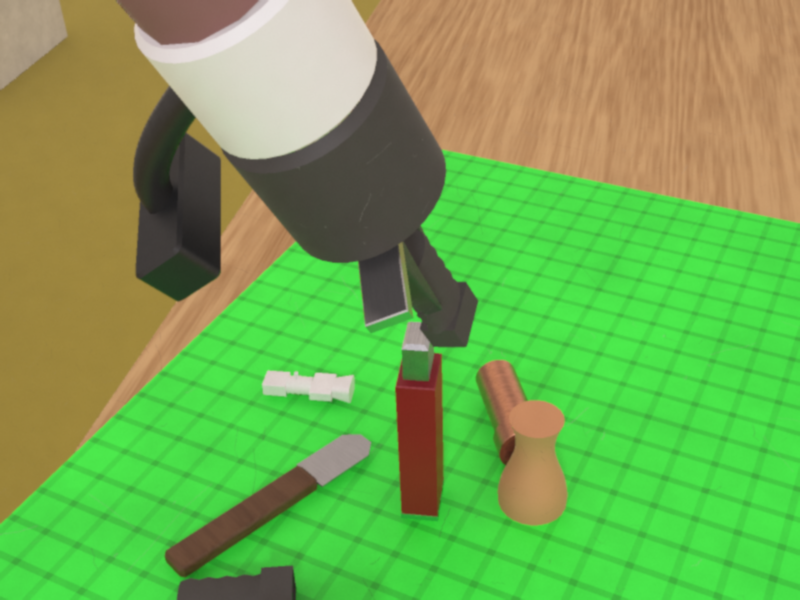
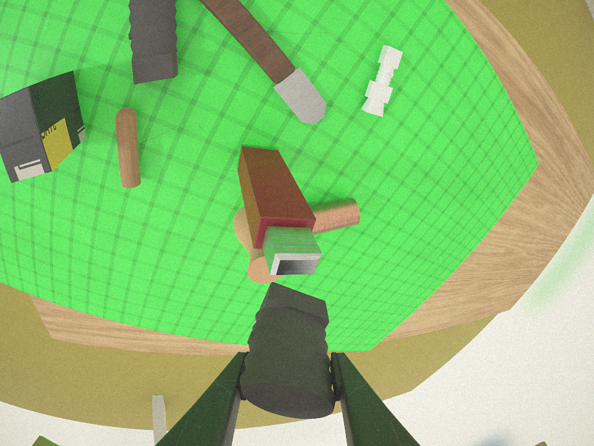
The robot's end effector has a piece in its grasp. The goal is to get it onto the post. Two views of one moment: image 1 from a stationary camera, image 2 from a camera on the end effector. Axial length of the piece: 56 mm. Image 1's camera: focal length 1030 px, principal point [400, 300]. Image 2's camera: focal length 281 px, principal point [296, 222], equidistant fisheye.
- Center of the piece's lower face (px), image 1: [455, 323]
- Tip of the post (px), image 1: [417, 333]
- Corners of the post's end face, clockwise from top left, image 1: [411, 321], [429, 322], [424, 344], [406, 343]
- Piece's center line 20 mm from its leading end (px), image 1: [439, 300]
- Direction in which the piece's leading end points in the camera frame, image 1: [0.41, 0.53, 0.74]
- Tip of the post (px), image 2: [297, 267]
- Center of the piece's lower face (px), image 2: [291, 307]
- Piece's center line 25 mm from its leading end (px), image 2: [290, 340]
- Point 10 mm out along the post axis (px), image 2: [303, 284]
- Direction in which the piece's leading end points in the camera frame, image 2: [0.00, -0.24, 0.97]
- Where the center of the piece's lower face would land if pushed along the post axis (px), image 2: [287, 295]
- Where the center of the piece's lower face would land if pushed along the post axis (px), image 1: [455, 335]

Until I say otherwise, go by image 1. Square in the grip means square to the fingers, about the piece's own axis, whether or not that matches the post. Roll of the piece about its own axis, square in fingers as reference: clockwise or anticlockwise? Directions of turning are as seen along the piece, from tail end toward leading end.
Clockwise

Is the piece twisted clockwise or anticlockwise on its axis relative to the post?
Clockwise

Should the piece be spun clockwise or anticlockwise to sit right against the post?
anticlockwise

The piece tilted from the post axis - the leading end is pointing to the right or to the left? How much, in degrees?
22° right

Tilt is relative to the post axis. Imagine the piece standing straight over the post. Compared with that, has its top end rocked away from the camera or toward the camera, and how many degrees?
Toward the camera, 18 degrees.

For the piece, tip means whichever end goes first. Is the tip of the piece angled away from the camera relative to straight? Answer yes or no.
yes

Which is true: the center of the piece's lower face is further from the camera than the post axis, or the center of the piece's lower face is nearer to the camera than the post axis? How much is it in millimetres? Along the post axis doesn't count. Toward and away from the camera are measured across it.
2.3 mm nearer
